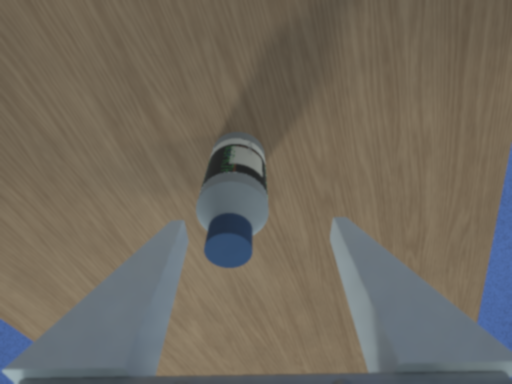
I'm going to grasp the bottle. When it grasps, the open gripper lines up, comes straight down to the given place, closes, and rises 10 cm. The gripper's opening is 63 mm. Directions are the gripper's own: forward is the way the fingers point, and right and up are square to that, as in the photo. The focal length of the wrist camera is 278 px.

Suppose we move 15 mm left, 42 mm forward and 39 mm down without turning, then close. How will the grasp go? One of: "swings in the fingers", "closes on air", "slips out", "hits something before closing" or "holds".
holds

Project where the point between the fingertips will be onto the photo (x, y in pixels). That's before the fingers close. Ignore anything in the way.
[234, 232]

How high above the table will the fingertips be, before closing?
104 mm

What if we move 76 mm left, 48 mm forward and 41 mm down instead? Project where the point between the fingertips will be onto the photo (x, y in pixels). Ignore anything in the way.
[144, 230]

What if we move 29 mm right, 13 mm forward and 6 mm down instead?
[319, 218]

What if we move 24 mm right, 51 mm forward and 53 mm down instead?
[293, 237]

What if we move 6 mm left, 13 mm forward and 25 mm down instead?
[248, 249]

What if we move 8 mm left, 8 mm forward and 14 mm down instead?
[242, 240]

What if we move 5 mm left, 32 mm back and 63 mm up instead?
[231, 105]
